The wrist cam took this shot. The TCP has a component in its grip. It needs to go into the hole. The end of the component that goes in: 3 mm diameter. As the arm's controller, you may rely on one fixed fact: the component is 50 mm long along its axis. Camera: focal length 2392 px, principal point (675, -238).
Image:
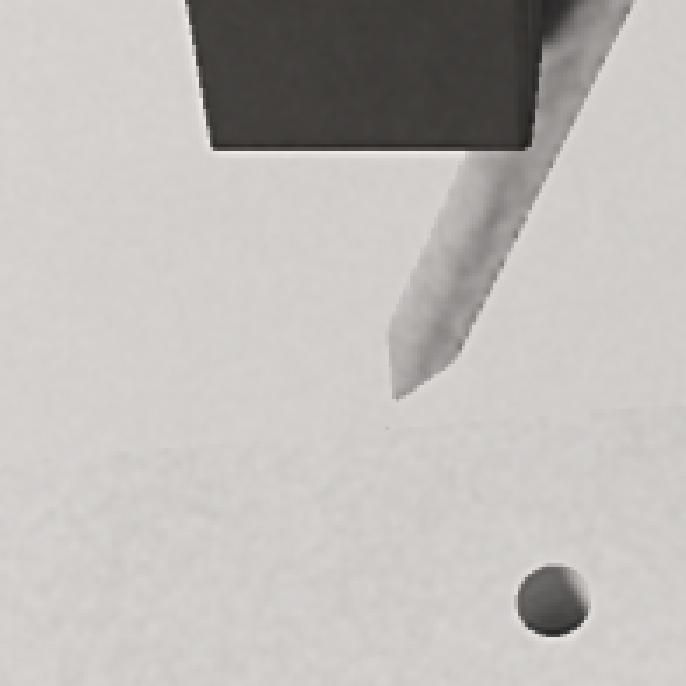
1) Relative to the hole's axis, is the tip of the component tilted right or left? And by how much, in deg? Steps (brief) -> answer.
Tip at (397, 395)
20 mm back along its center line: (537, 98)
If it were straight, that would be at (347, 85)
The difference has a component of 187.4 px right
At about 30.11 px/mm, that's 187.4 / 30.11 = 6.2 mm
Its back end leans asin(6.2 / 20) = 18° that way, so its tip points left
Answer: Left, 18°
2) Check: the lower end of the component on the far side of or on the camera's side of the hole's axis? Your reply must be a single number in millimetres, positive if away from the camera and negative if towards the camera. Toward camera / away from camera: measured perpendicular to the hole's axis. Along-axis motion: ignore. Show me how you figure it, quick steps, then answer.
Tip at (397, 395), hole at (554, 600)
Gap along the axis ≈ 17.1 mm
Pushed straight in, it lands at (429, 594)
Its miss has a component of 25.3 px away from the camera
Scale that way ≈ 21.47 px/mm
Offset = 25.3 / 21.47 = 1.2 mm
Answer: 1.2
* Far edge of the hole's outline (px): (549, 565)
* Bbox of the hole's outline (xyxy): [516, 564, 591, 637]
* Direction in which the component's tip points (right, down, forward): [-0.31, 0.68, 0.67]
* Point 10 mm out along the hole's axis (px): (545, 490)
